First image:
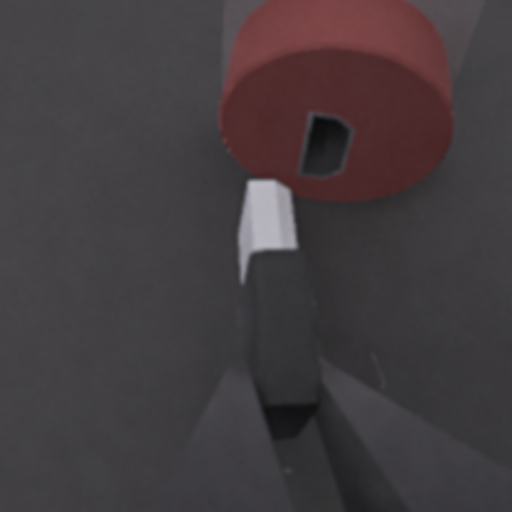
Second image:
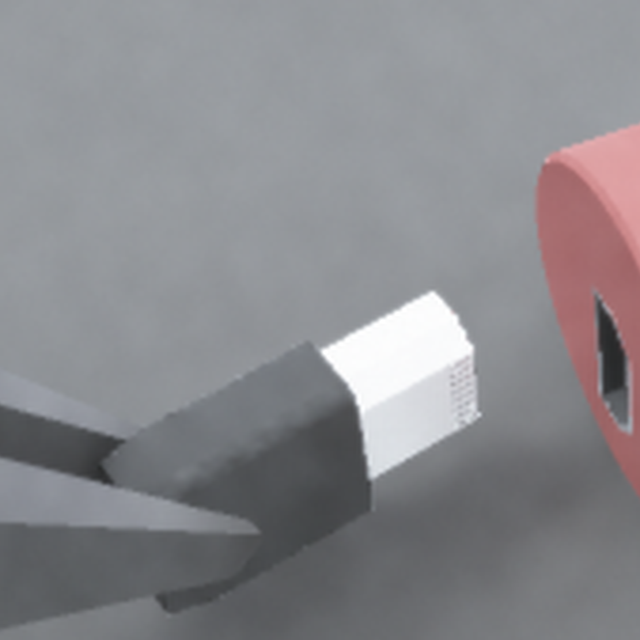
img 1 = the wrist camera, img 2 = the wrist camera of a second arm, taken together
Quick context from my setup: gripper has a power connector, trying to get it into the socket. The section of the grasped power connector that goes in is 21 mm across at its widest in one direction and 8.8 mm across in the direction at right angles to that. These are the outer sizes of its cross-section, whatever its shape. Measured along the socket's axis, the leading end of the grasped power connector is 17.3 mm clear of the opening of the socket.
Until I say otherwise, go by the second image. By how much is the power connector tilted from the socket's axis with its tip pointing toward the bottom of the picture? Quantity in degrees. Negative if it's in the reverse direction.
-8.7

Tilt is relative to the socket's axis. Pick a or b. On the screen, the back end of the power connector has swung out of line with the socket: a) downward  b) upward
a

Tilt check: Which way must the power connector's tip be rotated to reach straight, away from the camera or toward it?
The tip must be rotated 7.6° toward the camera.

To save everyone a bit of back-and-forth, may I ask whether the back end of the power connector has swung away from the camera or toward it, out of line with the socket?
Toward

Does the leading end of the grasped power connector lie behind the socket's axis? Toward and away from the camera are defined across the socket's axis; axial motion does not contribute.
yes
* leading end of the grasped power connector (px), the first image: [264, 209]
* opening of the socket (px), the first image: [325, 148]
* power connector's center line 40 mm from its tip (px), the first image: [278, 384]
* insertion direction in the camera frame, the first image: [0.19, -0.73, 0.66]
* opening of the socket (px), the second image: [613, 369]
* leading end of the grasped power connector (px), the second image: [457, 363]
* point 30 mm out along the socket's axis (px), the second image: [399, 449]
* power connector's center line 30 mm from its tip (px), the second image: [260, 472]
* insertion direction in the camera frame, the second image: [0.88, -0.35, 0.32]
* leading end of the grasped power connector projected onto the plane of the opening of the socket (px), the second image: [576, 319]
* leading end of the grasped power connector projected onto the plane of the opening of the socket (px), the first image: [273, 147]

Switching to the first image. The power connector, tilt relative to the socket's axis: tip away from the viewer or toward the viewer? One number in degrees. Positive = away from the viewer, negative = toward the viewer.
0.0

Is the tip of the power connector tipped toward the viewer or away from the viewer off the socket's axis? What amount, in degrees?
0.0°
